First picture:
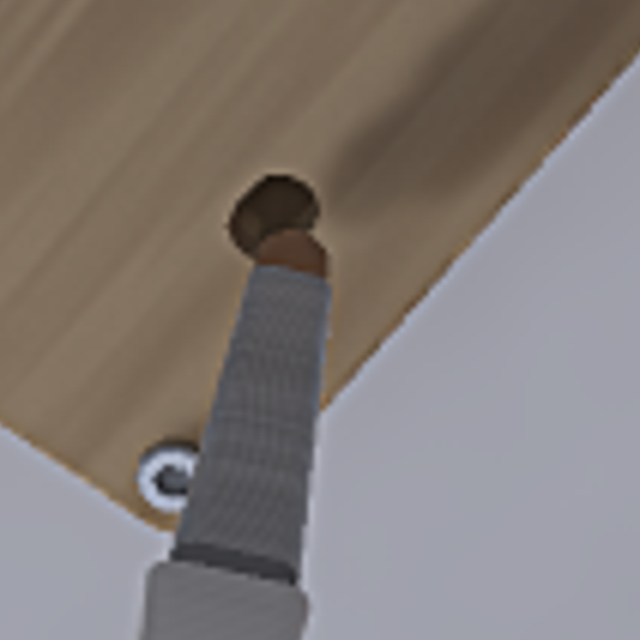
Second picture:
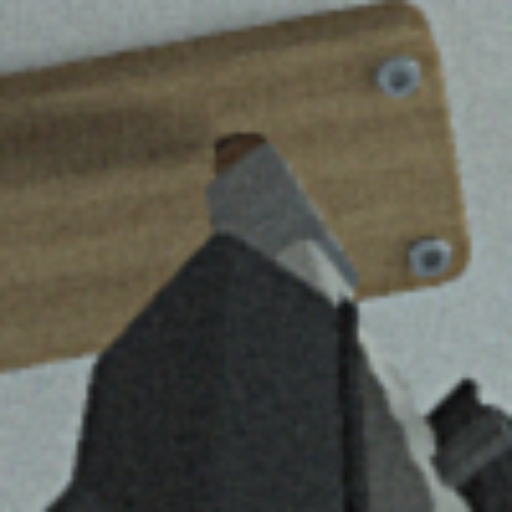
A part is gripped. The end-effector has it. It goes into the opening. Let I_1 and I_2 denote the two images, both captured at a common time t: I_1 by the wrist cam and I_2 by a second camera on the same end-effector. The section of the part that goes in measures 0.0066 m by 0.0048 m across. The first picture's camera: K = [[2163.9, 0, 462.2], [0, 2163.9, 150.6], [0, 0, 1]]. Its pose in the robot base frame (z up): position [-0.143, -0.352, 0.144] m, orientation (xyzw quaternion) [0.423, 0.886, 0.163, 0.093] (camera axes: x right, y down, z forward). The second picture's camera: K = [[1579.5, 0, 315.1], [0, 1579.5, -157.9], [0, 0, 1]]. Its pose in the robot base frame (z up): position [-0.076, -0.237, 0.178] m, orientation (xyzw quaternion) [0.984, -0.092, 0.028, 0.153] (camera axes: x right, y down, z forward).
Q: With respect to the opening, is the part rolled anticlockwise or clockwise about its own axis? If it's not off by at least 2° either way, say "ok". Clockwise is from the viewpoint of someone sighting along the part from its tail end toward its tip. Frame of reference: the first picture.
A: anticlockwise

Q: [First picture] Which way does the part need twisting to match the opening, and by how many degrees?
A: Clockwise, 24°

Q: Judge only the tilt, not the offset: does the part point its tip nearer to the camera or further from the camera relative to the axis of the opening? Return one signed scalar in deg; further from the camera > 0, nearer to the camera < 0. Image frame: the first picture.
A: -9

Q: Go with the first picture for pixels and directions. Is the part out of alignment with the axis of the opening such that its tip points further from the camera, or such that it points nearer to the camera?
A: nearer

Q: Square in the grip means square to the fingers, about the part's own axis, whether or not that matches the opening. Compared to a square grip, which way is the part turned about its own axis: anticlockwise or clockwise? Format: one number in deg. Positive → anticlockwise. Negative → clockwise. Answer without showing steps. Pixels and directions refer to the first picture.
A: -17

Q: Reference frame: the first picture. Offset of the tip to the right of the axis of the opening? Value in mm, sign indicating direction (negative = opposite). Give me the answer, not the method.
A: 2

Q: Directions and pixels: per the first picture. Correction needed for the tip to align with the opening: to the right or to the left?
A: left
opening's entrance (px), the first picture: (273, 218)
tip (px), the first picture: (291, 269)
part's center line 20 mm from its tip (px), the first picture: (252, 461)
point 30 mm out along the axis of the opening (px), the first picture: (215, 434)
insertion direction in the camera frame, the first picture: [0.03, -0.37, 0.93]
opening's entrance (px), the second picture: (240, 152)
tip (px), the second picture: (238, 158)
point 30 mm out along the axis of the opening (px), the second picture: (251, 295)
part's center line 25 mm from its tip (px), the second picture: (276, 252)
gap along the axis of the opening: 5 mm
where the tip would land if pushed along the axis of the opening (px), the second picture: (236, 136)
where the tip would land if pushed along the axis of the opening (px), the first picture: (298, 237)

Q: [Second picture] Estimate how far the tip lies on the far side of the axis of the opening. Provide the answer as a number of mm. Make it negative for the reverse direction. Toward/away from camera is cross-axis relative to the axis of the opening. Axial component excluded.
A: -2

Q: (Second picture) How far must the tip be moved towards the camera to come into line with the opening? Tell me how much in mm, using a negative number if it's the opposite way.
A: -2
